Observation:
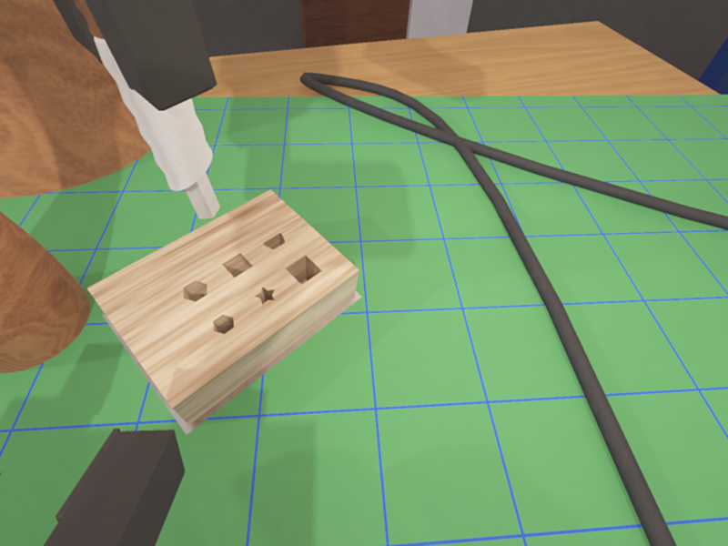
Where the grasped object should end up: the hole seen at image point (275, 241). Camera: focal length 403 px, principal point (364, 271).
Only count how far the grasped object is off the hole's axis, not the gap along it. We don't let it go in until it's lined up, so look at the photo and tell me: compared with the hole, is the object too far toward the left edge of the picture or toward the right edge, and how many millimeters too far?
Toward the left edge, 16.0 mm
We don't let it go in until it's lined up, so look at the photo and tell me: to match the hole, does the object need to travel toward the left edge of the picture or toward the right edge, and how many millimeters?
Toward the right edge, 16.0 mm
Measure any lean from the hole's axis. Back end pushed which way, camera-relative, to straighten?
Toward the camera.
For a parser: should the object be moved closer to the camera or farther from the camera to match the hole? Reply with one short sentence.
It should be moved farther from the camera.
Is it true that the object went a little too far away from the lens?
No
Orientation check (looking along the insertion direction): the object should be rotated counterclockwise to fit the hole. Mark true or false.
False
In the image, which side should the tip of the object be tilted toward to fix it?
Left
